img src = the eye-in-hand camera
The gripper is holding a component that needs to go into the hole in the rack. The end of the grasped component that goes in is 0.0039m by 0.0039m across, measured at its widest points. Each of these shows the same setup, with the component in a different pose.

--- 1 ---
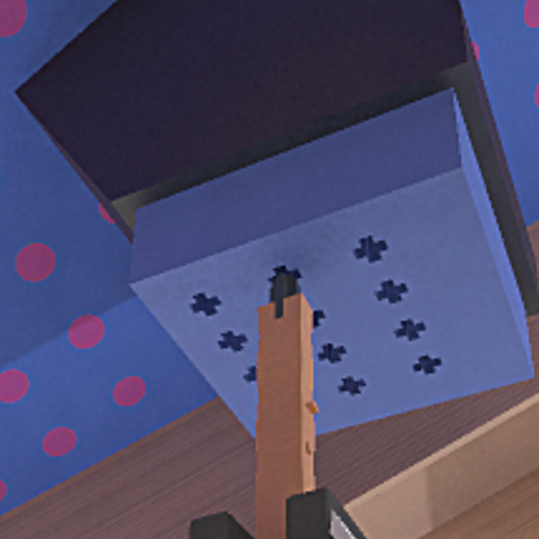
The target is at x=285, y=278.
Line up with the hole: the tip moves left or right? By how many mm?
0.0 mm
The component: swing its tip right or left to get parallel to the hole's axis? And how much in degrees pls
0 degrees
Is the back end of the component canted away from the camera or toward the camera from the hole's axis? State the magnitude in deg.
0 degrees
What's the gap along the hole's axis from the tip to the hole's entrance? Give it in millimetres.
0.2 mm

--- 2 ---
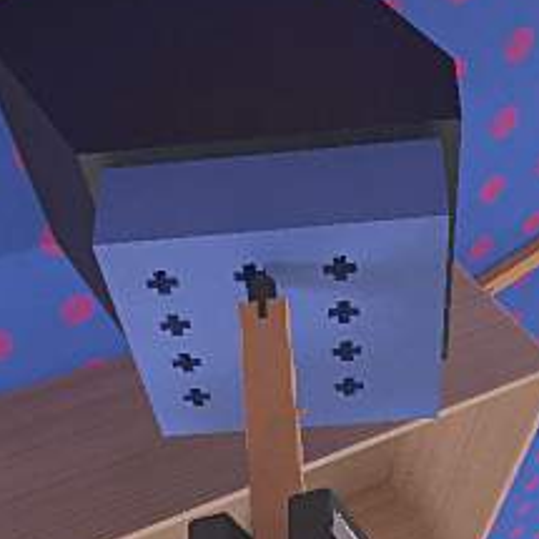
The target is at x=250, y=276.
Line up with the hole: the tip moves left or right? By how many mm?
Left, 1.5 mm
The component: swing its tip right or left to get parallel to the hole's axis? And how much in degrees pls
Right, 4 degrees
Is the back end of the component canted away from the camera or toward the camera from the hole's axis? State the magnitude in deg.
0 degrees
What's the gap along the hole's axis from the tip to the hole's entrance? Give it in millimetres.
1.3 mm

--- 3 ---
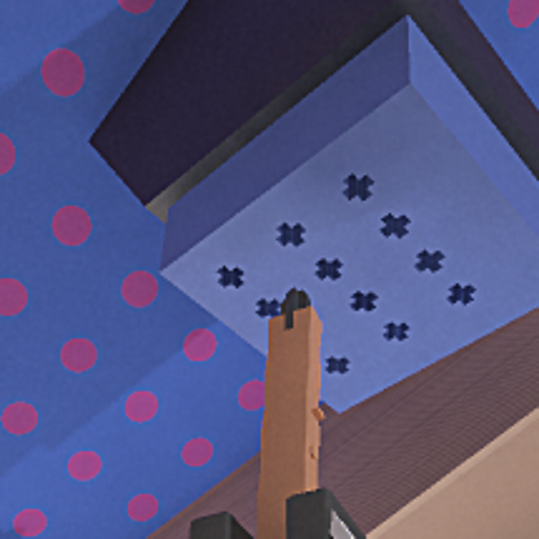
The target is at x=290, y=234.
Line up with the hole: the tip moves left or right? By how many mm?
Left, 1.2 mm
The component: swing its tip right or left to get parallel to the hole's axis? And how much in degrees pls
0 degrees
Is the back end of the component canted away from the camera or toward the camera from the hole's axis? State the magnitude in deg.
Toward, 1 degree
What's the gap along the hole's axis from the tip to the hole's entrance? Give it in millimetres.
11.8 mm

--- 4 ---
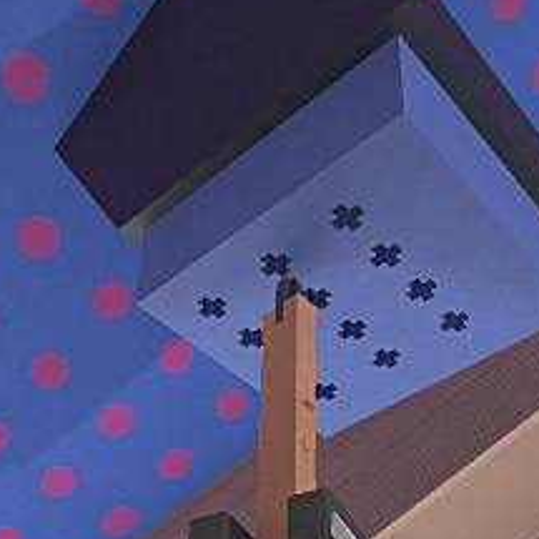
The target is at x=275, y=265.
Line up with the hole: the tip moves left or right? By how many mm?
Left, 1.9 mm
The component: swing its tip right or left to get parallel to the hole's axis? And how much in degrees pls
Left, 1 degree
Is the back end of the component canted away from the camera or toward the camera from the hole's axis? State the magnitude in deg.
Toward, 1 degree
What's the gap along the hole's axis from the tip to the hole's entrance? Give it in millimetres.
2.0 mm

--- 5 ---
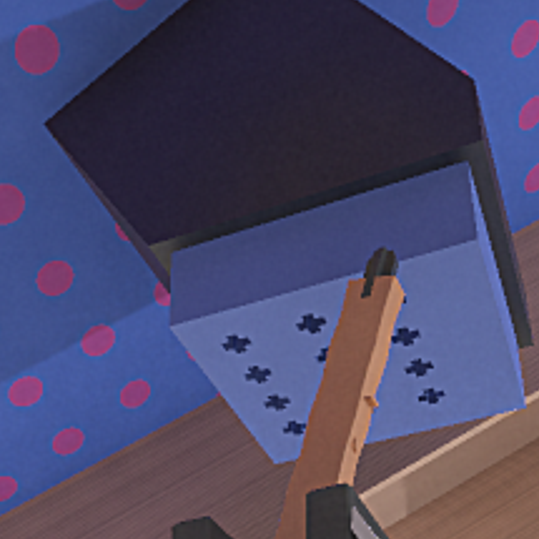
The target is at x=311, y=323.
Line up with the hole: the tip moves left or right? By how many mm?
Left, 10.9 mm
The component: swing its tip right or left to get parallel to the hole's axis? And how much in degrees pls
Left, 16 degrees
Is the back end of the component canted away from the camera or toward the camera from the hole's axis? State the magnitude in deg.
Away, 3 degrees
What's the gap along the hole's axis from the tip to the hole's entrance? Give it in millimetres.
5.2 mm

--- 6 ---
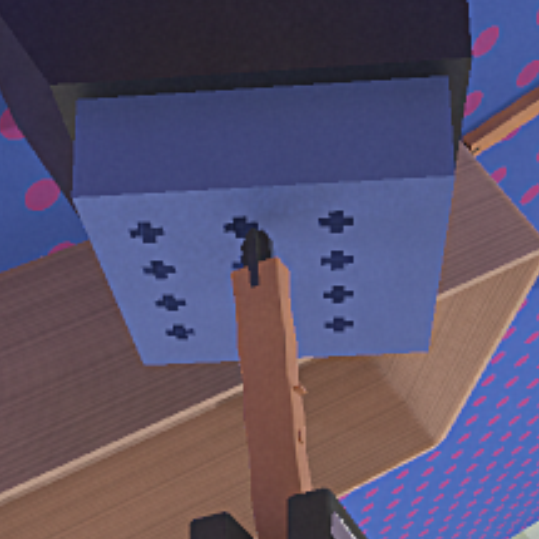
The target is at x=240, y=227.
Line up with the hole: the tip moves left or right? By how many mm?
Left, 1.9 mm
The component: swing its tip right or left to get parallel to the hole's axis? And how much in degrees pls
Right, 5 degrees
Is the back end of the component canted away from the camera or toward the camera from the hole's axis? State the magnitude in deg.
Away, 1 degree
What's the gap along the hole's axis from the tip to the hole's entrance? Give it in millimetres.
1.9 mm

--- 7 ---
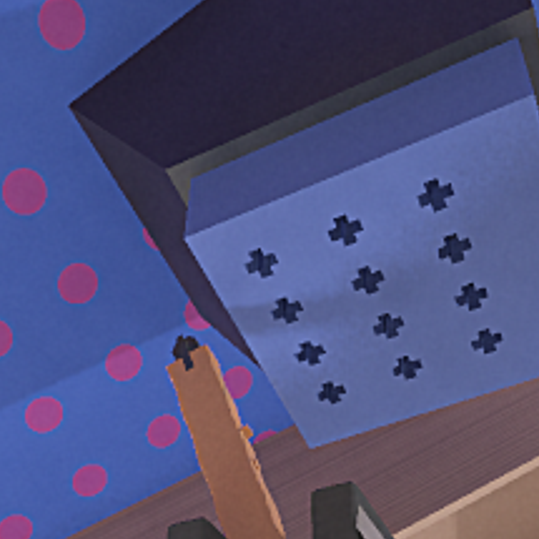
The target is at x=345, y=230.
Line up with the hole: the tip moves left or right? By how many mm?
Right, 21.6 mm
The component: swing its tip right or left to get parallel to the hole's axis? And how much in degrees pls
Right, 17 degrees
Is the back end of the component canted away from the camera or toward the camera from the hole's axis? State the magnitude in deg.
Toward, 3 degrees
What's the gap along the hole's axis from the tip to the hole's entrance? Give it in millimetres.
2.8 mm

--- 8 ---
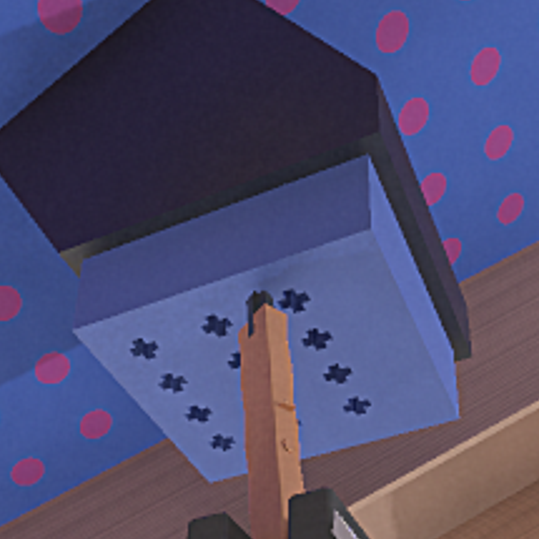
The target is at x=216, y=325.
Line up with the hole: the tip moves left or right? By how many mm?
Left, 5.9 mm
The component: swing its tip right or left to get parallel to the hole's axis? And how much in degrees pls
Right, 4 degrees
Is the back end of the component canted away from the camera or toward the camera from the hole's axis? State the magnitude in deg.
Toward, 3 degrees
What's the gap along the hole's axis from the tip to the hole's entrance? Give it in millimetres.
1.4 mm
